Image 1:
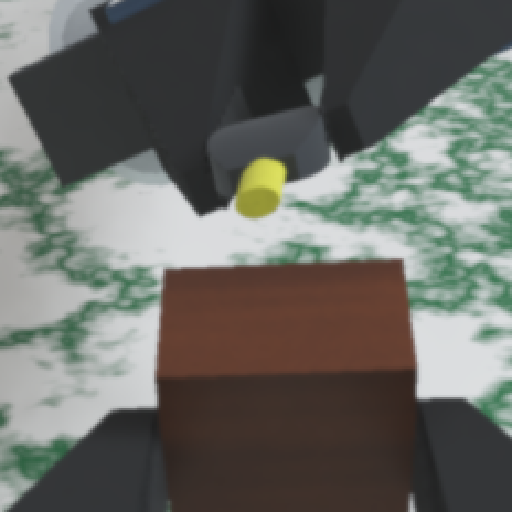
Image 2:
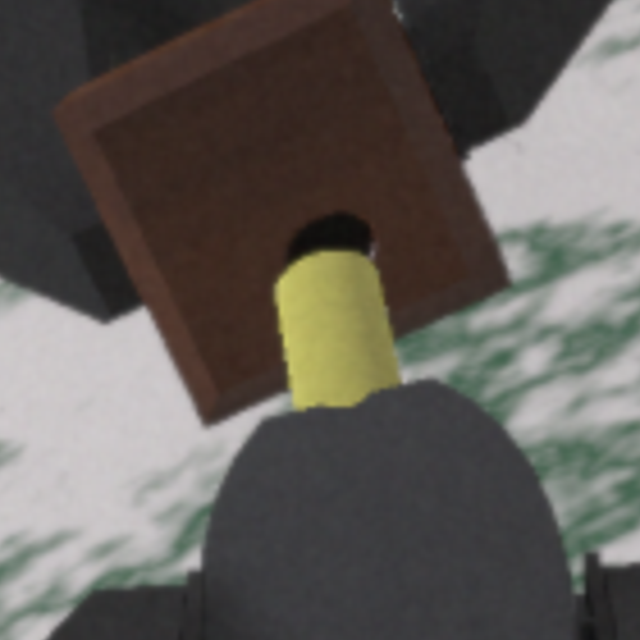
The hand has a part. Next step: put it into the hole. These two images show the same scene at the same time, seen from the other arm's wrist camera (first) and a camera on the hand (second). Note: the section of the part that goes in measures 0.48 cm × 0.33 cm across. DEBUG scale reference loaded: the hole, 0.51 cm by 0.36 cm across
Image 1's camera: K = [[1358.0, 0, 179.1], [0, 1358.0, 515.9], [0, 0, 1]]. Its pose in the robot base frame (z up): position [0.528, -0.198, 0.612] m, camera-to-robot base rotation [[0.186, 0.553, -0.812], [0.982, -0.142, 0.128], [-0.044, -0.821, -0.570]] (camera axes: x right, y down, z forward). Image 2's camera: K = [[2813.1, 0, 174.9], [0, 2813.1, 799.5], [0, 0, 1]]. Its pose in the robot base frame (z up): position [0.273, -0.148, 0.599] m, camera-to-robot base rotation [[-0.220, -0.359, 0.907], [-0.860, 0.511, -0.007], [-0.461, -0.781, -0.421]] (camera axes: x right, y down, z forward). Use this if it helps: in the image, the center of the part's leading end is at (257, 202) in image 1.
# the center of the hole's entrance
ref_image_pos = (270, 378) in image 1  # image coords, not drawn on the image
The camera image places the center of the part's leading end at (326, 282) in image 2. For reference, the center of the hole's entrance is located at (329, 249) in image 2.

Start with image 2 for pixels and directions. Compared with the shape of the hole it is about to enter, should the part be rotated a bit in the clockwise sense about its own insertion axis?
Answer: No
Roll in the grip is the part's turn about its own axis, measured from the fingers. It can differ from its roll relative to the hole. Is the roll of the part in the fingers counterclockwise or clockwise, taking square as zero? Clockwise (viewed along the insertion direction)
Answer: Counterclockwise
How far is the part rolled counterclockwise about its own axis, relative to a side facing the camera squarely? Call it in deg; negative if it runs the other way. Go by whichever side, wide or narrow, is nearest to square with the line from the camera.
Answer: 3
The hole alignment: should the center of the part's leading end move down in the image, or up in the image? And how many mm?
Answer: 2.1 mm down
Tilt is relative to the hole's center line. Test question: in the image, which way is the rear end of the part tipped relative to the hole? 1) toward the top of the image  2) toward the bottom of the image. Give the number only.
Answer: 2
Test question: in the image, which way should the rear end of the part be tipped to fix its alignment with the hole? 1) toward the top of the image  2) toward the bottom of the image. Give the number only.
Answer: 1
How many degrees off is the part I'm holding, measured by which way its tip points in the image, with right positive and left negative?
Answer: -6°
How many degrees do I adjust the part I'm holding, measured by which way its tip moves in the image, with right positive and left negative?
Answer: 6°
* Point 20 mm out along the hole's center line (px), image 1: (268, 251)
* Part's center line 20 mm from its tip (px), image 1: (266, 163)
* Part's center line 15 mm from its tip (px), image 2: (357, 444)
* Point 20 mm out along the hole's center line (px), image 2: (324, 306)
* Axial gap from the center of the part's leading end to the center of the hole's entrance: 26.1 mm
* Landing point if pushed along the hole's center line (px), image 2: (332, 211)
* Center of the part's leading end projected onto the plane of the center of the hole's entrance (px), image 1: (258, 362)
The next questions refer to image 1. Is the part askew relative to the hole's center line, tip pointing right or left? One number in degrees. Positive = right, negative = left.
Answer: -3
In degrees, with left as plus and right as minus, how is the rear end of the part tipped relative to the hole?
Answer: -3°
